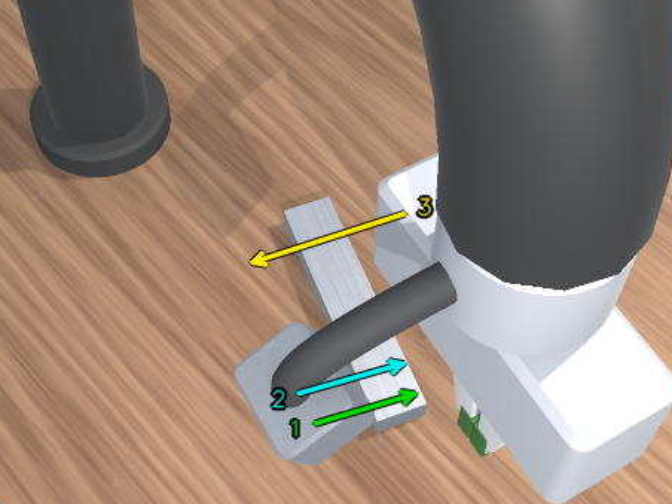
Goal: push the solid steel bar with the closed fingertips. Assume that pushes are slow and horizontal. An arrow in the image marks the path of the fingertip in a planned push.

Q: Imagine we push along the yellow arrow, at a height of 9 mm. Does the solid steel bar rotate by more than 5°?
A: Yes.
